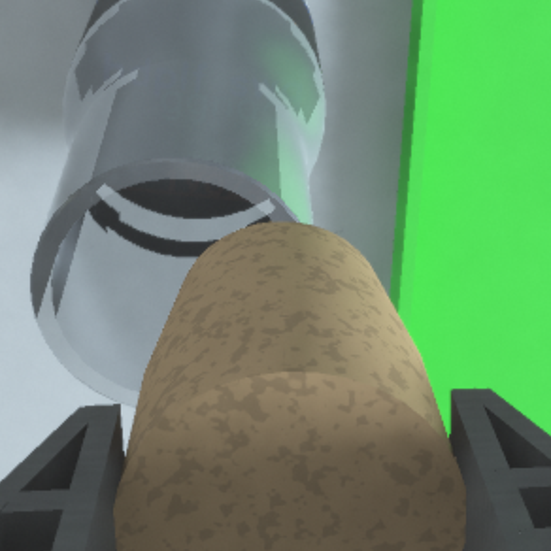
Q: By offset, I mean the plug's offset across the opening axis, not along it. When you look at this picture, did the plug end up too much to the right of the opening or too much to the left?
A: right
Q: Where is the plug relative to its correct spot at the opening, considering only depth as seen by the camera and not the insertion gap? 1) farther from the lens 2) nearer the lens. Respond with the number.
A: 2
